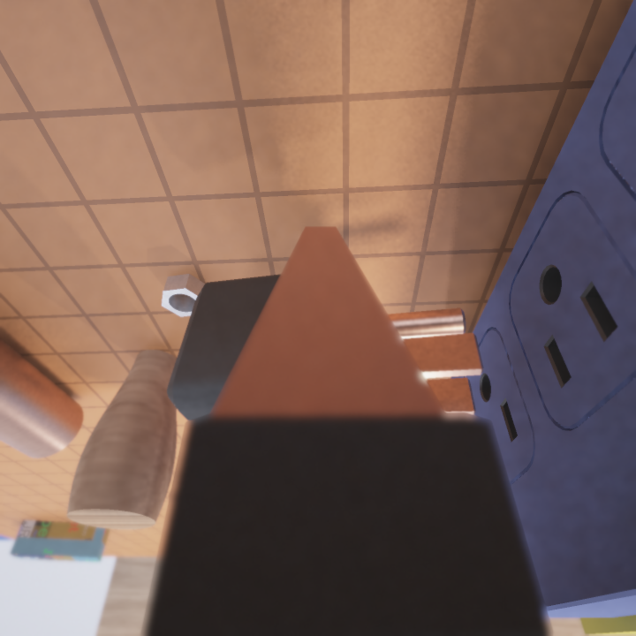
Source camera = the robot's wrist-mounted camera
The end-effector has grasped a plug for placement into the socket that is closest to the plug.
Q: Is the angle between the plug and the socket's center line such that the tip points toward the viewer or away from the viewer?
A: toward
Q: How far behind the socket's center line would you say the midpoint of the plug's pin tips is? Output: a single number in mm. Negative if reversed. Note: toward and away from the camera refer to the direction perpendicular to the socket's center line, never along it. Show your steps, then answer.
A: Tip at [470, 349], socket at [563, 311]
Gap along the axis ≈ 14.0 mm
Pushed straight in, it lands at [555, 349]
Its miss has a component of 8.0 px away from the viewer
Scale that way ≈ 3.61 px/mm
Offset = 8.0 / 3.61 = 2.2 mm
So: +2.2
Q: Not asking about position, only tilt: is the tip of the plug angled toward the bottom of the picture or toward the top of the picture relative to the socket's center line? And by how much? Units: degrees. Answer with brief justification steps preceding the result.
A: Tip at [470, 349]
30 mm back along its center line: [292, 361]
If it were straight, that would be at [286, 349]
The difference has a component of 14.1 px toward the bottom of the picture
At about 5.88 px/mm, that's 14.1 / 5.88 = 2.4 mm
Its back end leans asin(2.4 / 30) = 5° that way, so its tip points toward the top of the picture
So: 5° up
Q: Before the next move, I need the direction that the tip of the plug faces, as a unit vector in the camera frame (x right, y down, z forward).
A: [0.98, -0.09, -0.19]
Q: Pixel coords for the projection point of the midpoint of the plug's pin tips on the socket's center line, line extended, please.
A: [474, 311]
